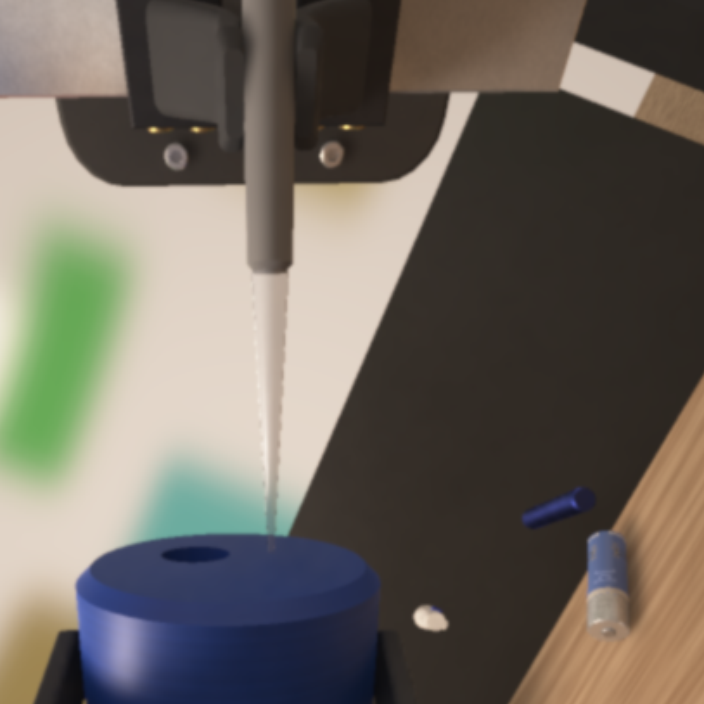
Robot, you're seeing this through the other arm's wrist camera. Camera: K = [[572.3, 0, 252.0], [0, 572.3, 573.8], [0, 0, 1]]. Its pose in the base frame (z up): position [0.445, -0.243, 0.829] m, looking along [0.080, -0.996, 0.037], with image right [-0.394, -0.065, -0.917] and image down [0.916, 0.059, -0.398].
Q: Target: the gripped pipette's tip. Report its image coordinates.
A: (271, 551)

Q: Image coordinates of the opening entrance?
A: (195, 554)

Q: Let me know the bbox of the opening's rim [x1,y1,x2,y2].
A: [161, 546, 229, 562]

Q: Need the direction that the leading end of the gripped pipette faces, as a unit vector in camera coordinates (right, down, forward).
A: [0.02, 0.94, 0.35]

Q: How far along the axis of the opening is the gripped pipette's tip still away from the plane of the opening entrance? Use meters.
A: 0.0010 m

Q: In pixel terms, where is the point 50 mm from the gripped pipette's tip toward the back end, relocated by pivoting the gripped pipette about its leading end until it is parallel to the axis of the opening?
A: (274, 222)

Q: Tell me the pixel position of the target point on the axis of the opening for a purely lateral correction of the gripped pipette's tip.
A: (195, 548)

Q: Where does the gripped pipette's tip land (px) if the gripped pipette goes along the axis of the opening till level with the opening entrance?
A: (271, 557)

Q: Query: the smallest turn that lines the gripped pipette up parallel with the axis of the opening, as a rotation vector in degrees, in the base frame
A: [2, -1, 5]

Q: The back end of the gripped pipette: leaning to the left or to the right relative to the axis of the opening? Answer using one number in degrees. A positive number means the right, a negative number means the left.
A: -1

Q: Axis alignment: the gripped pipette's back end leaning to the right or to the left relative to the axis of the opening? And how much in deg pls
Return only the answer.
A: Left, 1°

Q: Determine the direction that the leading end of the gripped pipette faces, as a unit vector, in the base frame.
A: [0.88, -0.29, -0.37]

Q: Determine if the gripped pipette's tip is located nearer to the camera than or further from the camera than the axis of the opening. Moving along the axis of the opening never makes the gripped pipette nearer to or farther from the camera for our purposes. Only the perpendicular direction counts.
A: Nearer

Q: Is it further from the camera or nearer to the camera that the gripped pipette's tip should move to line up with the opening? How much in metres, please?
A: Further, 0.0027 m

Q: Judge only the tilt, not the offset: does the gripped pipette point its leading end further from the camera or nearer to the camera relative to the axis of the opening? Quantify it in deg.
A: Further, 5°

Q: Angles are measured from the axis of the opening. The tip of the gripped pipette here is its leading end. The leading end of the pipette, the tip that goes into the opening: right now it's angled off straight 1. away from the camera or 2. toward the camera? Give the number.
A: 1

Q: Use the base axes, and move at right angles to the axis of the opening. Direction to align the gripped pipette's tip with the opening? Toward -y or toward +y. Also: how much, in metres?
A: -y, 0.0014 m

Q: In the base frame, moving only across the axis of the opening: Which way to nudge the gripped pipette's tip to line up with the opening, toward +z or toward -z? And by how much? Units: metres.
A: +z, 0.0124 m
